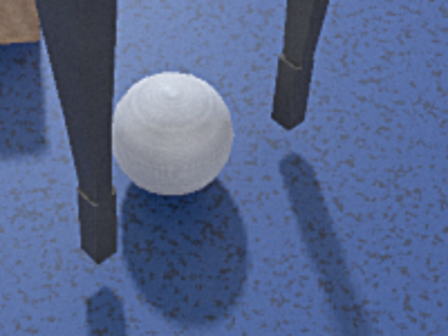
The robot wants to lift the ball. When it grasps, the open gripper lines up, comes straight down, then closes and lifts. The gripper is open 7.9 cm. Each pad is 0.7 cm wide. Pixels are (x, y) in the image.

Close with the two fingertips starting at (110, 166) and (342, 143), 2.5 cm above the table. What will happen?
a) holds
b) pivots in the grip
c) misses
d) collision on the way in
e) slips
e
